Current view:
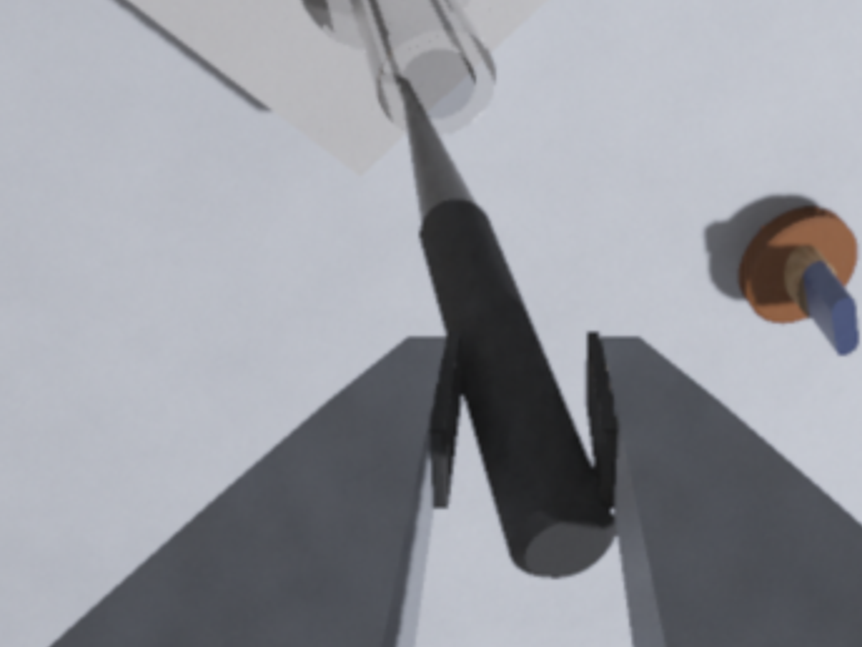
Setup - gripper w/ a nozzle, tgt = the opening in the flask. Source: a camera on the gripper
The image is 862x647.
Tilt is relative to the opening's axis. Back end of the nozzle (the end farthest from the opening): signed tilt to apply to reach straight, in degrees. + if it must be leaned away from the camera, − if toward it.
6°

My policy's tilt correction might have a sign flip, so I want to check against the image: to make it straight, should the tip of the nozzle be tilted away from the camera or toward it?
The tip should be tilted toward the camera.

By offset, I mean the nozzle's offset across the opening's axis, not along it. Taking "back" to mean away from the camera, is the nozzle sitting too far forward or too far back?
too far forward

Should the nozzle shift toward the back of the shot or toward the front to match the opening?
Toward the back

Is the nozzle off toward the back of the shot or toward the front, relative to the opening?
Toward the front

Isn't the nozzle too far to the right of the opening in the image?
No
